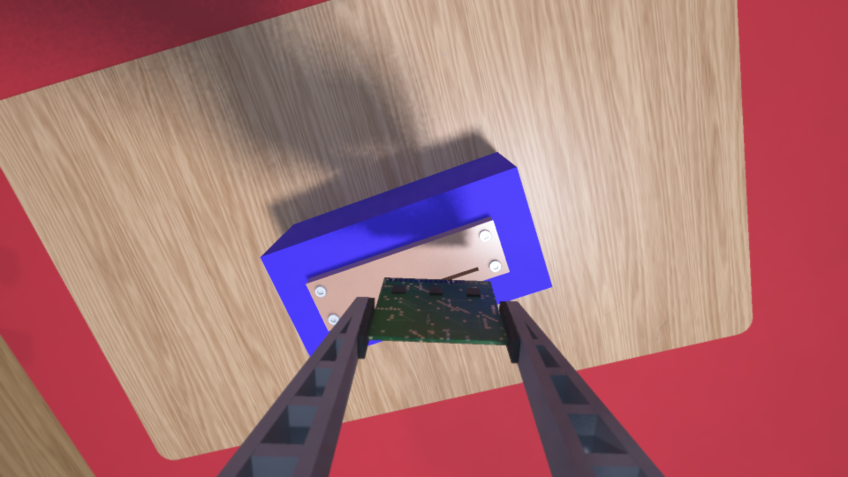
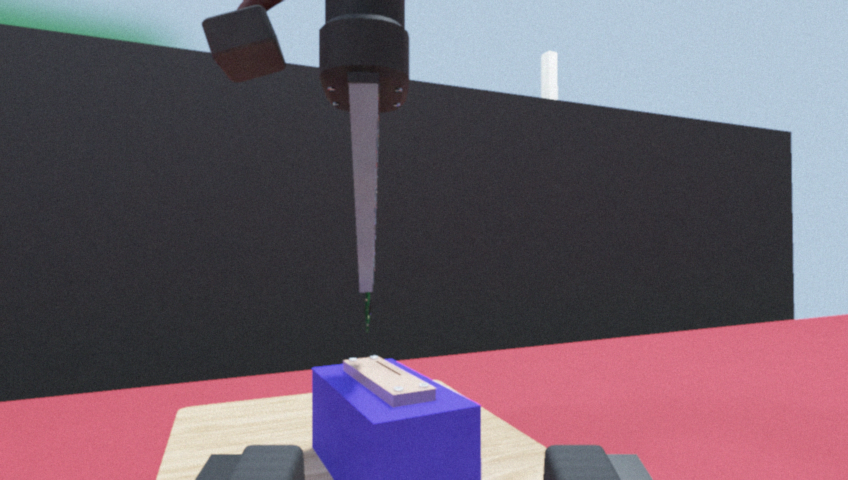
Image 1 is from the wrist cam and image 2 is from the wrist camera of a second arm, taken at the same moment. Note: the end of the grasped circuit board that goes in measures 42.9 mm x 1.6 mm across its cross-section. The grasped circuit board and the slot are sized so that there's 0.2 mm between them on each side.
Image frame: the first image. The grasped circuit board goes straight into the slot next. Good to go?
Not yet. Turn the grasped circuit board 21° anticlockwise, as seen from its back end. Move the grasped circuit board 1 mm to the left and 13 mm away from the viewer. Then guide it straight in.
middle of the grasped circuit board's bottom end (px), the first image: [437, 280]
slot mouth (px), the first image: [434, 283]
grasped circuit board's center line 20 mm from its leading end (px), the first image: [437, 302]
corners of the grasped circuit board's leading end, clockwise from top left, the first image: [384, 277], [489, 280], [489, 284], [384, 280]
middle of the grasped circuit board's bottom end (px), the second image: [368, 326]
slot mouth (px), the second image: [387, 367]
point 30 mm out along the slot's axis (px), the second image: [387, 322]
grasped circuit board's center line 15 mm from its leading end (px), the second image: [367, 303]
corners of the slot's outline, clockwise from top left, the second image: [375, 361], [377, 361], [402, 375], [399, 375]
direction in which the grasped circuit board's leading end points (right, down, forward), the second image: [0.01, 1.00, 0.01]
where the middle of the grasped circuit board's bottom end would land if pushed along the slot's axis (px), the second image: [368, 368]
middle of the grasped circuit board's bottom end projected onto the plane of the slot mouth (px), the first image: [435, 257]
